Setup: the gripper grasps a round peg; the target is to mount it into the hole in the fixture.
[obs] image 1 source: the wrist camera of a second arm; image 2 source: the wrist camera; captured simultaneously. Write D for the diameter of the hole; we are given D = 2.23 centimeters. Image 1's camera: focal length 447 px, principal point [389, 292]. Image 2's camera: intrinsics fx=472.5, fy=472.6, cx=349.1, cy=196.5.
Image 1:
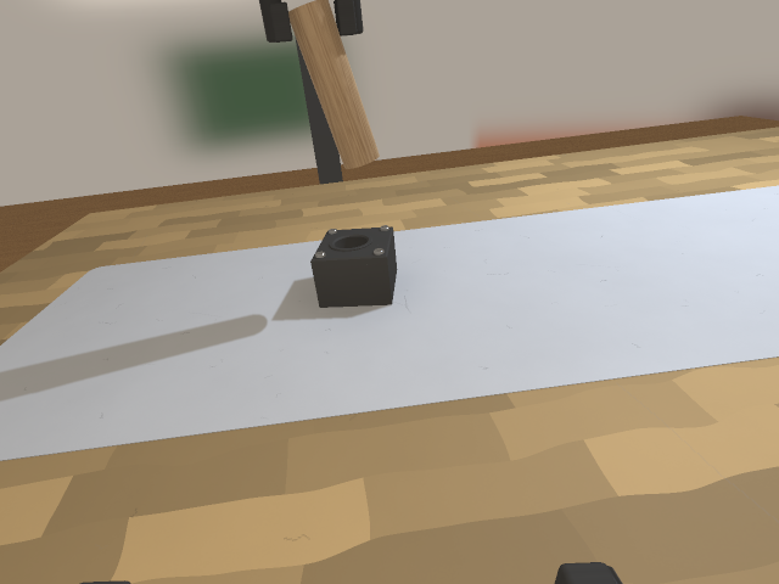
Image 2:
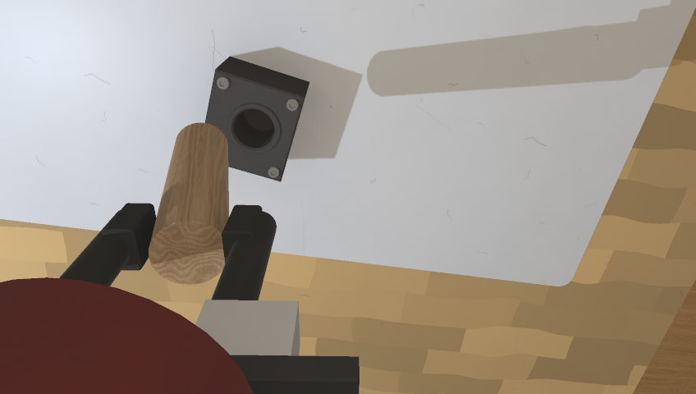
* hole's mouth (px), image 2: [253, 129]
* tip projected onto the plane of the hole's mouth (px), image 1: [371, 243]
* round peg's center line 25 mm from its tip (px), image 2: [199, 170]

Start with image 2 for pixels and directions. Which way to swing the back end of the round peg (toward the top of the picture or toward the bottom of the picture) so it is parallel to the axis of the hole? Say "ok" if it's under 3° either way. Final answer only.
ok
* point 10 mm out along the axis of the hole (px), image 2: [250, 136]
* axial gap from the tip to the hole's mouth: 53 mm
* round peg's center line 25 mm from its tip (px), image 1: [347, 119]
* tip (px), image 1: [362, 161]
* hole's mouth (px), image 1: [350, 241]

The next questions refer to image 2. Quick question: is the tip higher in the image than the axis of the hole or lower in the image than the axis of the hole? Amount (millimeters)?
11 mm higher

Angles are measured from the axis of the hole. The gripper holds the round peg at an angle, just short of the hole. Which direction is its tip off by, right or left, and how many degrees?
Left, 12.8 degrees

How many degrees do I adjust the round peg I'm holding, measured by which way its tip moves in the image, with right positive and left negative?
12.8°
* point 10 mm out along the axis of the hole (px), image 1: [348, 227]
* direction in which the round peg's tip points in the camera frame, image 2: [-0.23, -0.46, 0.86]
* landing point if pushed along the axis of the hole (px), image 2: [228, 110]
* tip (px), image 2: [202, 146]

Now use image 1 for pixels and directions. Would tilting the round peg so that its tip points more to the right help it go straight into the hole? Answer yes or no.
no

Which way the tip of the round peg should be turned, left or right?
It should be turned to the left.
